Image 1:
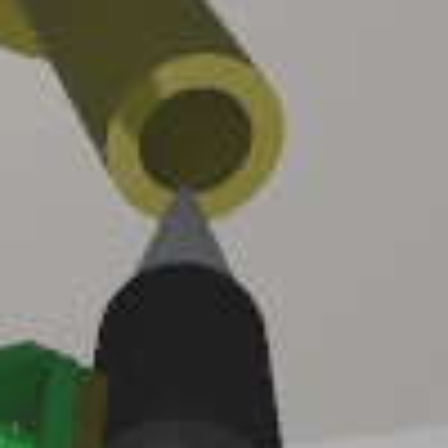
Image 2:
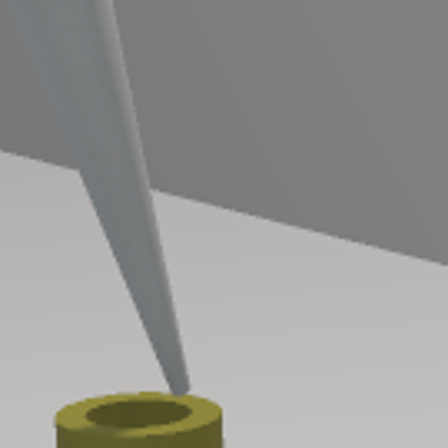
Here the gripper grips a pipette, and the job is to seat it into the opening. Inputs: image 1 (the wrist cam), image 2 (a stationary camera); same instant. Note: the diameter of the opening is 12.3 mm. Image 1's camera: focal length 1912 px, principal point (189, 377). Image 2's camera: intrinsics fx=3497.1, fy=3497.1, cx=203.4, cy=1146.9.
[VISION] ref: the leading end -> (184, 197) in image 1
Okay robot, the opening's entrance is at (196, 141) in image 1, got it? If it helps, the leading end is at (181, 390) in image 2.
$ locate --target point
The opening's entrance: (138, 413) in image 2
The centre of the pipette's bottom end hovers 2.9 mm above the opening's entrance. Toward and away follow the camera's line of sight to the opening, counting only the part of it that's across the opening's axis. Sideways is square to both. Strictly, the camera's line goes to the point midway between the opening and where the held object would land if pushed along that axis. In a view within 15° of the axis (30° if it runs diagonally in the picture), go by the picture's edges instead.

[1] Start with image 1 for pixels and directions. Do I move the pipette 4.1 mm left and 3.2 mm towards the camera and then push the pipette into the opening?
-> Not yet. That move goes the wrong way. Tilt the pipette's rear end 6° right and 21° away from the camera, pivoting on its leading end. Move the pipette 4.1 mm right and 3.2 mm towards the camera. Then guide it straight in.
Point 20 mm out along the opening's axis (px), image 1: (251, 228)
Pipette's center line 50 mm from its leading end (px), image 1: (182, 328)
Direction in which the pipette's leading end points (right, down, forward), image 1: [0.00, -0.30, 0.96]
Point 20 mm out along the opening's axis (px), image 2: (130, 237)
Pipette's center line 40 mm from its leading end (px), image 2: (83, 74)
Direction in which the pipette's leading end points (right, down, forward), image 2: [0.25, 0.70, 0.67]
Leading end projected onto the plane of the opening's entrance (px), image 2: (182, 415)
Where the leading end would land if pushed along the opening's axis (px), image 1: (177, 185)

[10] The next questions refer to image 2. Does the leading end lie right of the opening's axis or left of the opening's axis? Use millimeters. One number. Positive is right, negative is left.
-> 5.0

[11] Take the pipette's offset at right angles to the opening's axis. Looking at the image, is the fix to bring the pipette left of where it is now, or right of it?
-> The fix is to bring it left.

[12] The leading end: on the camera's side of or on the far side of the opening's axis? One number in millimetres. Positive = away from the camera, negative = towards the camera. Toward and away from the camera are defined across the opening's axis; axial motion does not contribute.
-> -1.5

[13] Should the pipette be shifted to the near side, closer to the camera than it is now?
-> No

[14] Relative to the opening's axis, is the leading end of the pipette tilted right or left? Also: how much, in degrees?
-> Right, 13°

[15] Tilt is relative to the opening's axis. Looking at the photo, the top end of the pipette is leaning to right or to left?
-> left

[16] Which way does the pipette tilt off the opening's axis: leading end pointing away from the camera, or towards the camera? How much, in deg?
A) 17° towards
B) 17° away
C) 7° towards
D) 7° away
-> B

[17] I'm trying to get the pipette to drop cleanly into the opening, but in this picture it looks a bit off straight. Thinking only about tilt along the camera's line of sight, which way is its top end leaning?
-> Toward the camera
